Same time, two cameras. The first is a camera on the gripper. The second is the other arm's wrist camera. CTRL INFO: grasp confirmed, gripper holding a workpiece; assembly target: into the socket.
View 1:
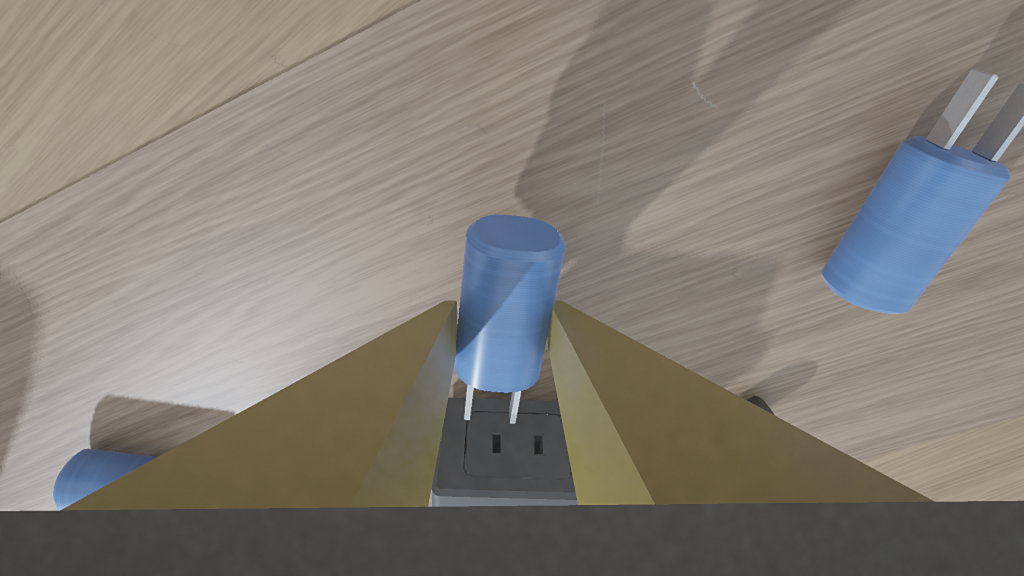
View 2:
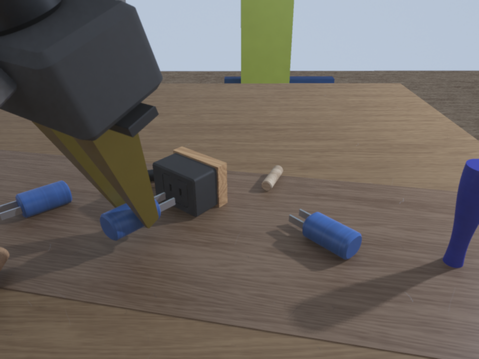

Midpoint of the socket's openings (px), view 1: [517, 443]
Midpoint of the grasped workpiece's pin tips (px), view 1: [489, 414]
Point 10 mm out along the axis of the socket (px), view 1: [520, 419]
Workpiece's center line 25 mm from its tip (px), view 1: [500, 345]
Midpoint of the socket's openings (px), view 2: [175, 190]
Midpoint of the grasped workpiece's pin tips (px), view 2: [169, 198]
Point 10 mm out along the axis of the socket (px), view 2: [166, 194]
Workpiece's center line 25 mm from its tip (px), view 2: [144, 210]
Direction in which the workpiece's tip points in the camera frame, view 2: [0.68, -0.35, 0.64]
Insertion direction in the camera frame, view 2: [0.64, -0.37, 0.68]
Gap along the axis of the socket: 14 mm
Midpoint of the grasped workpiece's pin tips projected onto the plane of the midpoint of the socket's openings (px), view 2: [182, 191]
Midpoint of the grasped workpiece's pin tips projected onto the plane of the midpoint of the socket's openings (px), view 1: [487, 447]

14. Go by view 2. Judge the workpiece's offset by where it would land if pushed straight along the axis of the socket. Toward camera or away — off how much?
8 mm toward the camera.

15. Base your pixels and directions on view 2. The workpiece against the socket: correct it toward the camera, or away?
away

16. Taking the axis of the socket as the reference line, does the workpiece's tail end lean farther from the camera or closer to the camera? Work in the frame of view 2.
Farther

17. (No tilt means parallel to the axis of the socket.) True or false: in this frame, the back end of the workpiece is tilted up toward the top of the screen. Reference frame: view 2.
True

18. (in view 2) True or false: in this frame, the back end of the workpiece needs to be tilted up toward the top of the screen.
False

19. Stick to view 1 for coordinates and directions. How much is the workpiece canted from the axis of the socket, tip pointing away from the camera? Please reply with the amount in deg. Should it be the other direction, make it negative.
0
